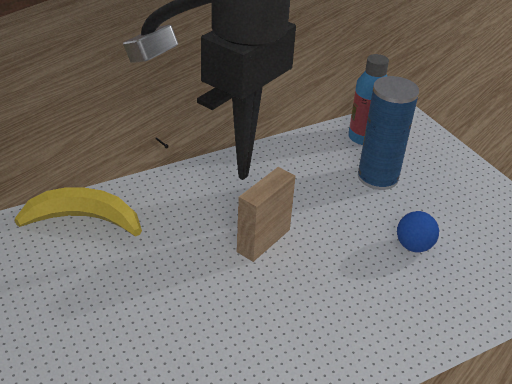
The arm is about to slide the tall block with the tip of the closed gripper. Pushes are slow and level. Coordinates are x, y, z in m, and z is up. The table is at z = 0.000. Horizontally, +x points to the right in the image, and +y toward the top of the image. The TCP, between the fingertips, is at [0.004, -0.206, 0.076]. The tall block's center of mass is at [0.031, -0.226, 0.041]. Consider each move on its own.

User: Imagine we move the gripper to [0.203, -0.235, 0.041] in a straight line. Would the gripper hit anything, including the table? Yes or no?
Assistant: Yes

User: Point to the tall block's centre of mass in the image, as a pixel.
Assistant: [265, 214]

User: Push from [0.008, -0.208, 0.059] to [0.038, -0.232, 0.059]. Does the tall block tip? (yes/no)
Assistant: yes

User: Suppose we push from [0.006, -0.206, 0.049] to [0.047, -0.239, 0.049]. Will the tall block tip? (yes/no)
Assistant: yes

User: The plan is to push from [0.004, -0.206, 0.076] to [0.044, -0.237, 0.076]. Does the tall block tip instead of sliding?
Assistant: Yes.

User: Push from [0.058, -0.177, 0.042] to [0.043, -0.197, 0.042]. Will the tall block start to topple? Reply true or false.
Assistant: false

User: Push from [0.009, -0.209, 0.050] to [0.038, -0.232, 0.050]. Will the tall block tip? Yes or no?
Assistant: Yes

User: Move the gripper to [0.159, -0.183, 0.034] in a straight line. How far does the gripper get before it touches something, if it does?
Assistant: About 0.025 m
